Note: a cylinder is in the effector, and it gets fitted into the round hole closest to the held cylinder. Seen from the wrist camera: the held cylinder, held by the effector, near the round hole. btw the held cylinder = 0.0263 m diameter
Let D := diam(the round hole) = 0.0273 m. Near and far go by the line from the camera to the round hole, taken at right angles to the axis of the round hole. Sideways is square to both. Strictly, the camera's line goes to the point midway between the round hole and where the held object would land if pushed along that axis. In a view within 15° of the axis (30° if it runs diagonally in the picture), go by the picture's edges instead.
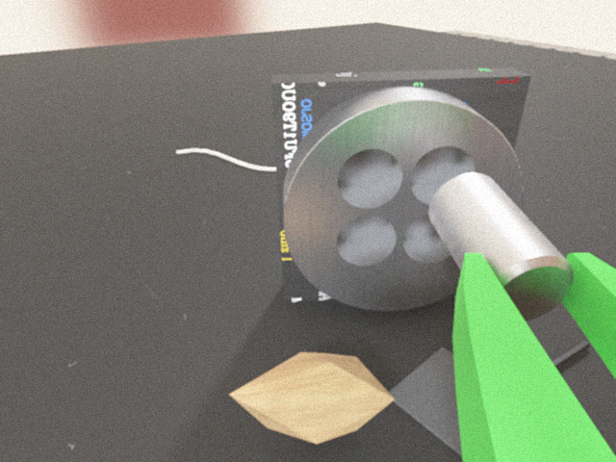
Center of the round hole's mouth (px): [442, 176]
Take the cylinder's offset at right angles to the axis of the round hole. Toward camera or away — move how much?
2 mm away from the camera.
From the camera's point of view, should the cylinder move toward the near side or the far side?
Toward the far side.
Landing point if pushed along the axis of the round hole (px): [440, 173]
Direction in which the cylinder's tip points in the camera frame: [-0.14, -0.60, 0.79]
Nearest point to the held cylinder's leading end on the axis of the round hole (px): [463, 204]
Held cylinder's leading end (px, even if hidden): [461, 201]
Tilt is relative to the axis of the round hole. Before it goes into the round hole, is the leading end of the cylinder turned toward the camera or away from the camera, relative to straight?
toward
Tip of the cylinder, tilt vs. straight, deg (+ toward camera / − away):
8°
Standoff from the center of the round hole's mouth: 2.5 cm
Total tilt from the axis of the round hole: 8 deg
